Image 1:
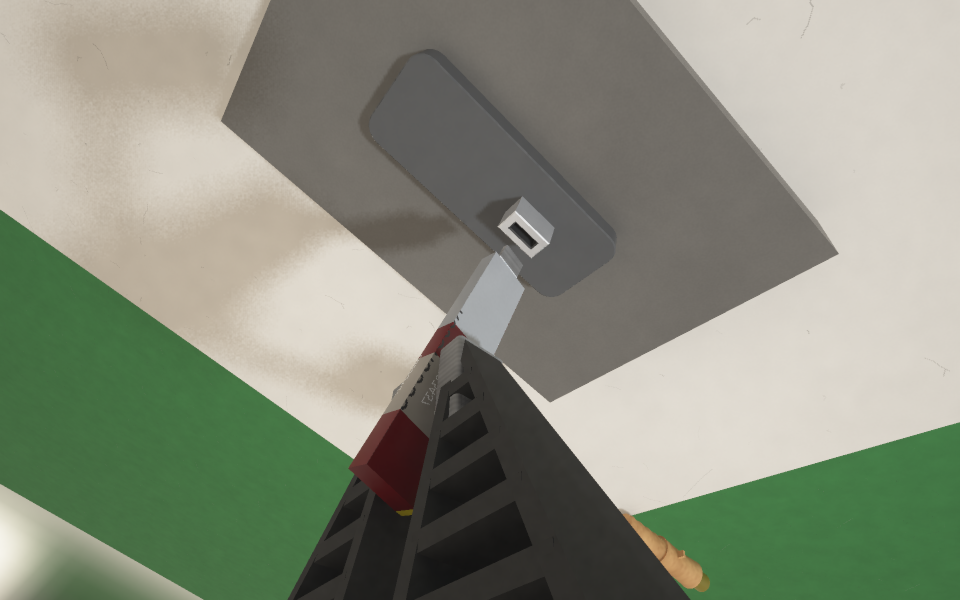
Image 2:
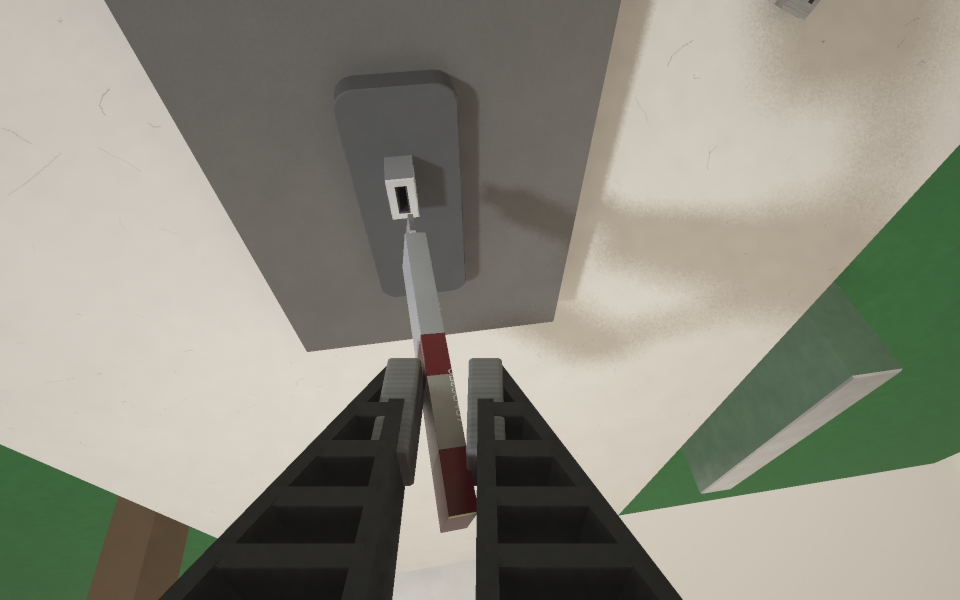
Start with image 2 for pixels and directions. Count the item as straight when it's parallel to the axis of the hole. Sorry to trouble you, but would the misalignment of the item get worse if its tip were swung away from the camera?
No
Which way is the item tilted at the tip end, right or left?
Left
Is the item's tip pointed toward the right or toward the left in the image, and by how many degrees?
Toward the left, 3.6°
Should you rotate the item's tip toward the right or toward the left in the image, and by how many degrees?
Toward the right, 3.6°
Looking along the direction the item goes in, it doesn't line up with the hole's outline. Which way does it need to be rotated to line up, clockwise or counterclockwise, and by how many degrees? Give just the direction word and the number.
counterclockwise 10.2
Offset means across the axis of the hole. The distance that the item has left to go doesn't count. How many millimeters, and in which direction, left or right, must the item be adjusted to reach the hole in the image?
1.4 mm, left
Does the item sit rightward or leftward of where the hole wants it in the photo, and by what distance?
Rightward, 1.4 mm
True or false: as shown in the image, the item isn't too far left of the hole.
True
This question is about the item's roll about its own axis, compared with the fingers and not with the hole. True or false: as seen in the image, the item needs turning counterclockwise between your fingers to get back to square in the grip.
True
